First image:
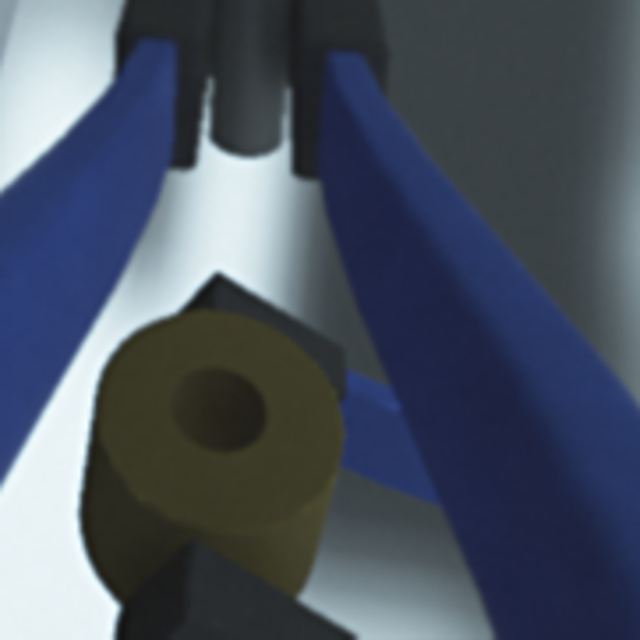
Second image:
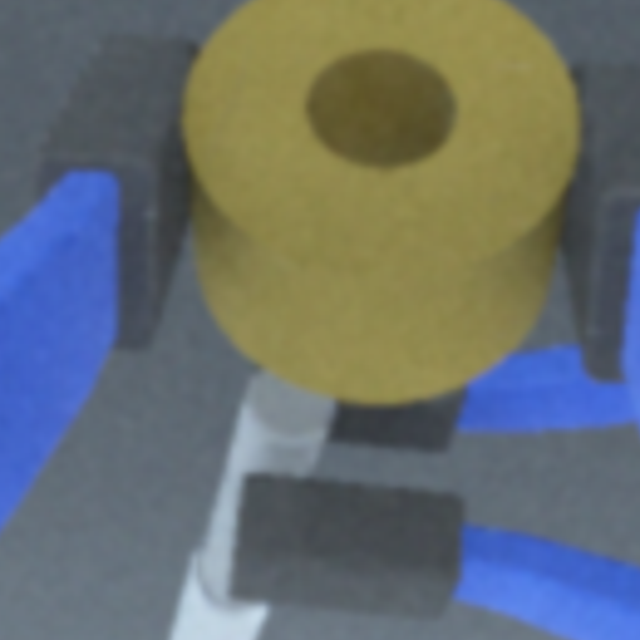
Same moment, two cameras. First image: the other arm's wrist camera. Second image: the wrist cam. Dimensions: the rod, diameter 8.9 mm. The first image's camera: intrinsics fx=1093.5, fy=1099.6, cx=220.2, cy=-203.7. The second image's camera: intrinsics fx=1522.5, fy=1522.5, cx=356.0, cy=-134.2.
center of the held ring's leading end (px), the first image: [219, 408]
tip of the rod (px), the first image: [245, 142]
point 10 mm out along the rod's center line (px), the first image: [240, 220]
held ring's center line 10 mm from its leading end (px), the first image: [207, 469]
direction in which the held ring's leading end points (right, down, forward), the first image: [0.15, -0.93, -0.33]
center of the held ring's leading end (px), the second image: [374, 237]
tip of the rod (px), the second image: [291, 399]
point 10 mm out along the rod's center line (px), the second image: [304, 358]
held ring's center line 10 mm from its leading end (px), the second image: [378, 165]
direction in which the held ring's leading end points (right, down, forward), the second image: [-0.02, 0.74, 0.67]
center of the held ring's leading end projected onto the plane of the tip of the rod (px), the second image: [319, 390]
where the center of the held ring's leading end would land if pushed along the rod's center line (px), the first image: [233, 153]
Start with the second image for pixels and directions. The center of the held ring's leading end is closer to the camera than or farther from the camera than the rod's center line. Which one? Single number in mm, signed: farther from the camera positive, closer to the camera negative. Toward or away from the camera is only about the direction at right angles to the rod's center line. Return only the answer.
+1.9
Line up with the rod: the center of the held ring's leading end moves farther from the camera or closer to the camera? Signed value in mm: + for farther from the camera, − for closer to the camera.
-1.9
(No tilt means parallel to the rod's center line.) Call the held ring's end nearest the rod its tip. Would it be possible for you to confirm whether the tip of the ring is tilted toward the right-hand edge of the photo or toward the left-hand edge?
It is tilted toward the right-hand edge.
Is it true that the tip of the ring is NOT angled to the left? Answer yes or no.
yes
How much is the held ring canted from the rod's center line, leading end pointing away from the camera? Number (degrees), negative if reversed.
-4.3
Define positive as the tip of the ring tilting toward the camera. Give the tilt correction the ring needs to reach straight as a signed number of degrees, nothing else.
-4.3
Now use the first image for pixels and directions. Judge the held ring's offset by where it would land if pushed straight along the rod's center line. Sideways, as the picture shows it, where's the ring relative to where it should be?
Too far left
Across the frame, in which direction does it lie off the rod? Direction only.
left
